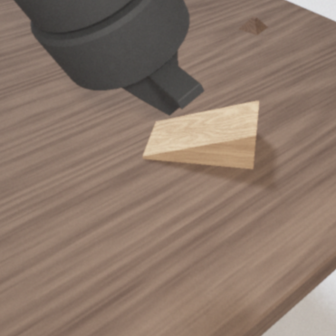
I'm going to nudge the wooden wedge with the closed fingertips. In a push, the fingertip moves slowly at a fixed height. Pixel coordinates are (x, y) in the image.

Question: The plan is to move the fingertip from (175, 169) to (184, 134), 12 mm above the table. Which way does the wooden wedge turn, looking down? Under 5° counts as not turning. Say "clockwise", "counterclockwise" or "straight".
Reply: clockwise
